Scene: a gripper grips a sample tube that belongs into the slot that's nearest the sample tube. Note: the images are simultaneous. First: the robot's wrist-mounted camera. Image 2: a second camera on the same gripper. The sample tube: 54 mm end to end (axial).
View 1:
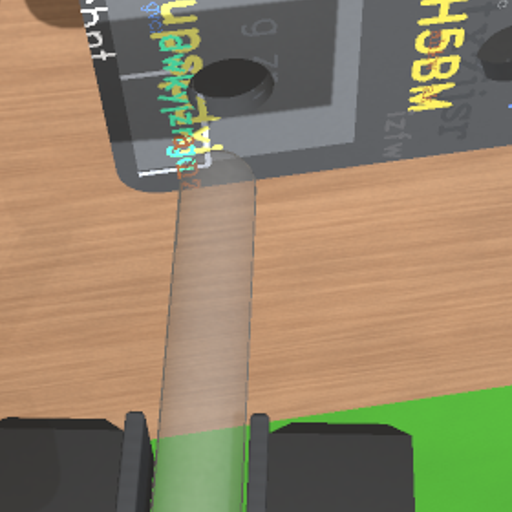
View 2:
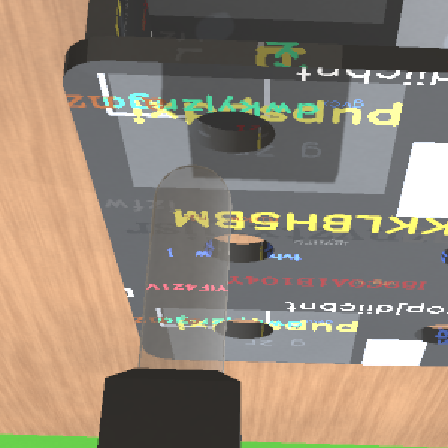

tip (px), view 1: (219, 158)
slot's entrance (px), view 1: (230, 88)
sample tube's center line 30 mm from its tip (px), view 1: (202, 417)
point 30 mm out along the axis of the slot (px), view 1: (276, 334)
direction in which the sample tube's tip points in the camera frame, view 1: [0.00, -0.85, 0.53]
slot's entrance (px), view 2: (232, 132)
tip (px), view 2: (194, 173)
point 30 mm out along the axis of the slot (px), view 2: (219, 401)
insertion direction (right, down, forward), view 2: [0.01, -0.93, 0.36]
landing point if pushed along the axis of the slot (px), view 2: (198, 121)
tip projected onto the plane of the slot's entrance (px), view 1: (212, 113)

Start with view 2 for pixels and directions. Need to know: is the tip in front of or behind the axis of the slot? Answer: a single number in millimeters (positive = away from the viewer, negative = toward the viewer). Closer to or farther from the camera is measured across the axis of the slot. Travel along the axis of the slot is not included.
-1.9

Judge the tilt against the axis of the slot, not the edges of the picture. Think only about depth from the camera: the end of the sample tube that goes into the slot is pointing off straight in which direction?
Away from the camera

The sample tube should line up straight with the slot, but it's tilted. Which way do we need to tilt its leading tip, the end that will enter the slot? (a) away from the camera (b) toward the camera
b

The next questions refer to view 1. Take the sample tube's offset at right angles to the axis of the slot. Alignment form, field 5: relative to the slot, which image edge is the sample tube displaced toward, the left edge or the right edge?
Left edge

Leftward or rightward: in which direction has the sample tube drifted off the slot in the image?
Leftward
